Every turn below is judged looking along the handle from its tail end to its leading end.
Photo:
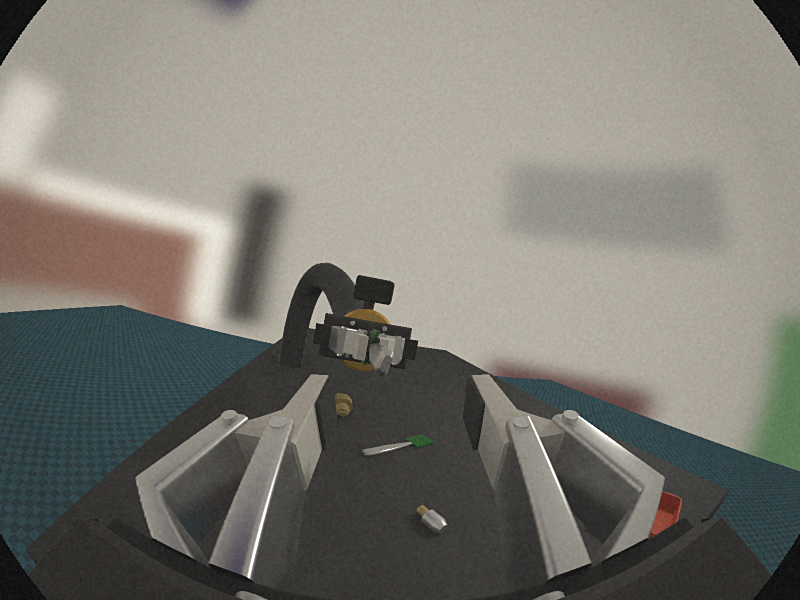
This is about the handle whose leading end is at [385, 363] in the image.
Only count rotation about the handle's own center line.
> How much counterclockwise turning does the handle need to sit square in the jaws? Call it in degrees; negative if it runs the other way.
-14
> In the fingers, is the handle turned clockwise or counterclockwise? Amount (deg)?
Counterclockwise, 14 degrees
